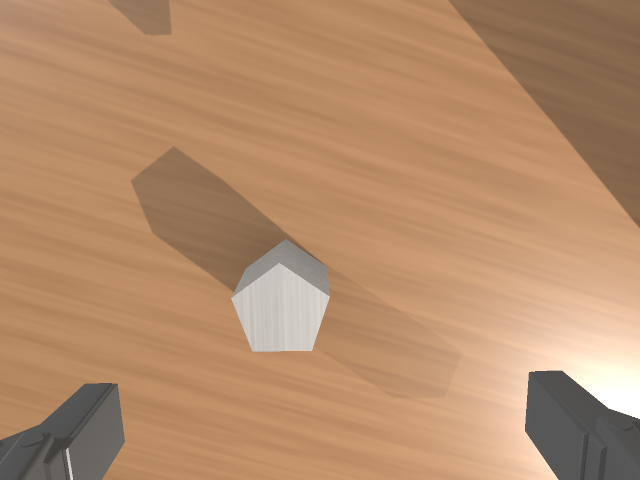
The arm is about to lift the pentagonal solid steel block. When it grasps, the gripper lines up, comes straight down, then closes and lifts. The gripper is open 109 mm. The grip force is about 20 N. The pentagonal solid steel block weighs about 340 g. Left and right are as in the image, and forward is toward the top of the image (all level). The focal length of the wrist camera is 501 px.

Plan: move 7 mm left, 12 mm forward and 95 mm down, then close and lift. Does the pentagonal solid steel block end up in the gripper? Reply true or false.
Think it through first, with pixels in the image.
Open fingertips: [182, 271] and [425, 265]
Their height above the table: 16 mm
Way in: clear.
The fingers overlap it by 27 mm from their tips.
Width at the pads: 38 mm
Once gripped, the pads press on it head-on.
Weight: about 340 g
Center of mass: [284, 294], 10 mm horizontally from the middle of where it's gripped
The pads can hold that.
Answer: true

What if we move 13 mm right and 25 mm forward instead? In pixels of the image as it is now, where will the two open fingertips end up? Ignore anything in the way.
[164, 326] and [584, 315]

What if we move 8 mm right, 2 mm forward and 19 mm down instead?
[169, 370] and [526, 360]

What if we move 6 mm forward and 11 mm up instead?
[102, 414] and [546, 402]
